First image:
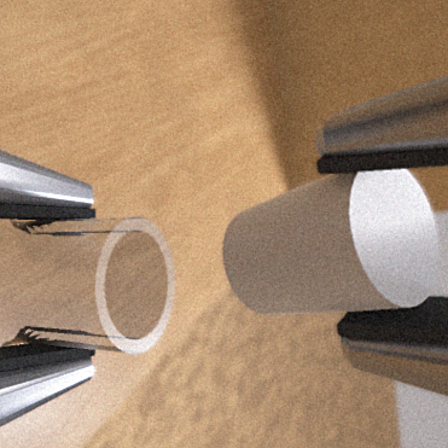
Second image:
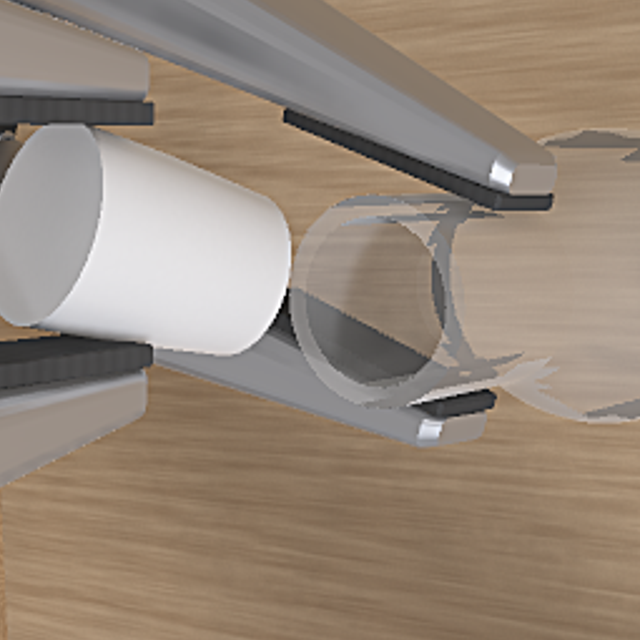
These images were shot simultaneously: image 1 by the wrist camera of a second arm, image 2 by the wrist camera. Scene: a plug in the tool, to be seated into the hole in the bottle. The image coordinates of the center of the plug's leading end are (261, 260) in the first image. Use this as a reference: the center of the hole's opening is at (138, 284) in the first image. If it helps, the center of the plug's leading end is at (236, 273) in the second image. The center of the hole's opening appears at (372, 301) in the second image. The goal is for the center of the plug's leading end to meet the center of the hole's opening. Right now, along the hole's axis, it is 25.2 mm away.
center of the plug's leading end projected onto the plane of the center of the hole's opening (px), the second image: (374, 261)
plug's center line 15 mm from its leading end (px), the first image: (338, 243)
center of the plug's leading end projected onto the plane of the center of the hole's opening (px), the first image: (134, 259)
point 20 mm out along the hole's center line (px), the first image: (235, 288)
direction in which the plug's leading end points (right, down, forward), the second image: [0.79, 0.25, 0.56]
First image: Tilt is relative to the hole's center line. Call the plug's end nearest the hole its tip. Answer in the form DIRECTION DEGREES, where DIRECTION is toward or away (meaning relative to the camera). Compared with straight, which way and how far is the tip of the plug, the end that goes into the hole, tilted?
away 16
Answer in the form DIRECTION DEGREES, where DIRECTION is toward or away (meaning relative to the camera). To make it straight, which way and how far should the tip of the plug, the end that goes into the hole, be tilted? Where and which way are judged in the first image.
toward 16
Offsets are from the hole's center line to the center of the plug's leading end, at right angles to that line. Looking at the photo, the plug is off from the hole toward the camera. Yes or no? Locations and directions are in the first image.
Yes
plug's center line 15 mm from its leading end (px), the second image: (120, 241)
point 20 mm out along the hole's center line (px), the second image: (265, 314)
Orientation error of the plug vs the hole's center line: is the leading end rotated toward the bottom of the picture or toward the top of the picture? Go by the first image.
down
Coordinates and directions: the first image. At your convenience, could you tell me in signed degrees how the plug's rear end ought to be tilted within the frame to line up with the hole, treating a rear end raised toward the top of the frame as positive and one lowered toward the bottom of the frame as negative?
-9°
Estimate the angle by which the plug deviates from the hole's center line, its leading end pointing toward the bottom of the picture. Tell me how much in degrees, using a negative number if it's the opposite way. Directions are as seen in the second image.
16
